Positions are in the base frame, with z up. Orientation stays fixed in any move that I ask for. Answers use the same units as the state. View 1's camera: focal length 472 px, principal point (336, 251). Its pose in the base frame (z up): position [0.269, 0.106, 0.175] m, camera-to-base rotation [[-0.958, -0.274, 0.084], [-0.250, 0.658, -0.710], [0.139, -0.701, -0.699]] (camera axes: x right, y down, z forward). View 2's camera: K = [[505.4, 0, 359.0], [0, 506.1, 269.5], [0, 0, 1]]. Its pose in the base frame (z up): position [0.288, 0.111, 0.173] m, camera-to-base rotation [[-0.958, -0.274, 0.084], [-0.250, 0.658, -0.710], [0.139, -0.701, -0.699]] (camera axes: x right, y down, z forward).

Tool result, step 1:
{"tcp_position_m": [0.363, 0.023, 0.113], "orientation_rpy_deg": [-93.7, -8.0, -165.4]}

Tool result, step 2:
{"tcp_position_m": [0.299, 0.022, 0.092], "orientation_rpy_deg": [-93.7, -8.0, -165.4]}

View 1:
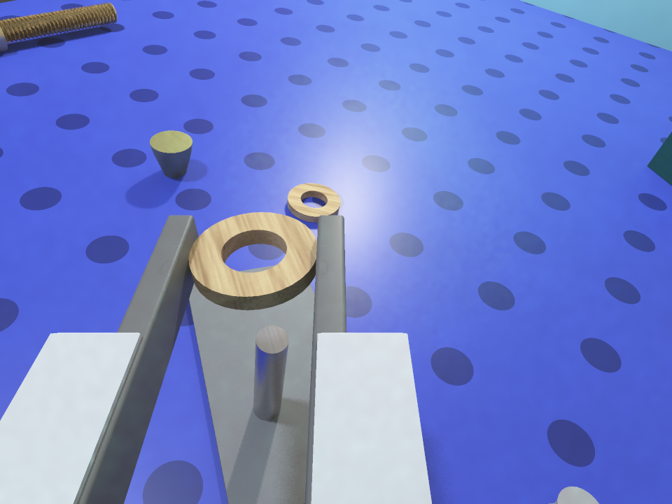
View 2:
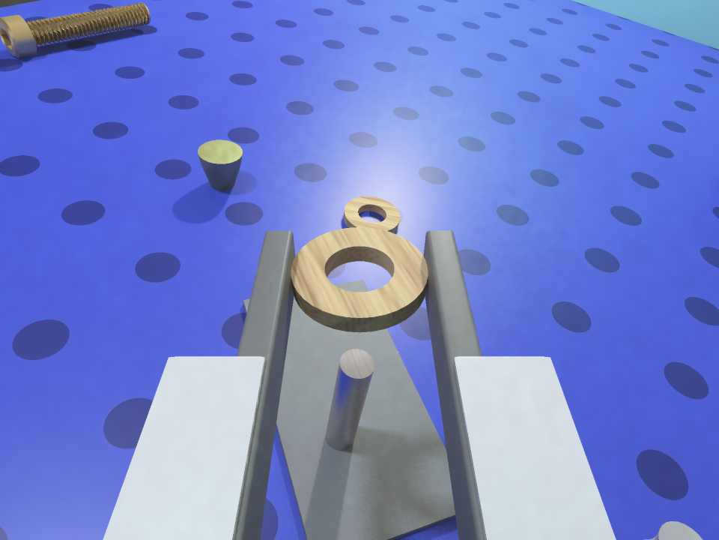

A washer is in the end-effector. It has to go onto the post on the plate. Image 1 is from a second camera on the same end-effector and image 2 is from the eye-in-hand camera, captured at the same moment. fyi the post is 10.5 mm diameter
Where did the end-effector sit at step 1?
[0.363, 0.023, 0.113]
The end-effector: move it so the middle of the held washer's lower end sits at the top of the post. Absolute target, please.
[0.296, 0.014, 0.051]
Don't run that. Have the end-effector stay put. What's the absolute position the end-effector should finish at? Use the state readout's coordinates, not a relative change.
[0.299, 0.022, 0.092]
